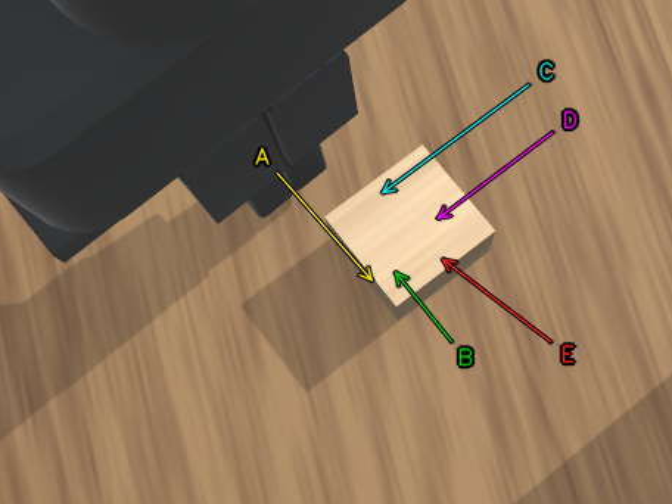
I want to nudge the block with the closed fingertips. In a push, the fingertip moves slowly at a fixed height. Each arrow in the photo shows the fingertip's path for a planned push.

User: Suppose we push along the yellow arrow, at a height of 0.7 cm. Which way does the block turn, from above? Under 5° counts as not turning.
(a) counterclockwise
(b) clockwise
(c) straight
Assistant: a
